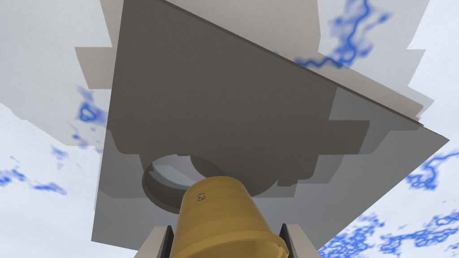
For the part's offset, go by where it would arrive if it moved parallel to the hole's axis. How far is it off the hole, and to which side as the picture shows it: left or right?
12.5 mm to the right

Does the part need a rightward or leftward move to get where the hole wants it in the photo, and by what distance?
Leftward, 12.5 mm

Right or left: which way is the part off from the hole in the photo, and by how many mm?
Right, 12.5 mm

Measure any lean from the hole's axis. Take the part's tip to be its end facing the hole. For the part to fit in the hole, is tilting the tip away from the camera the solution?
Yes

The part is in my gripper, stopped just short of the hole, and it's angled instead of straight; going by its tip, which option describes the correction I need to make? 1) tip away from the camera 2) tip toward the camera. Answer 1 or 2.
1

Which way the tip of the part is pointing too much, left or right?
It points too much to the left.

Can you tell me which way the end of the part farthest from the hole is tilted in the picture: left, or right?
Right

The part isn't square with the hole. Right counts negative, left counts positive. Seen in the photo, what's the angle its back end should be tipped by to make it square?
12°
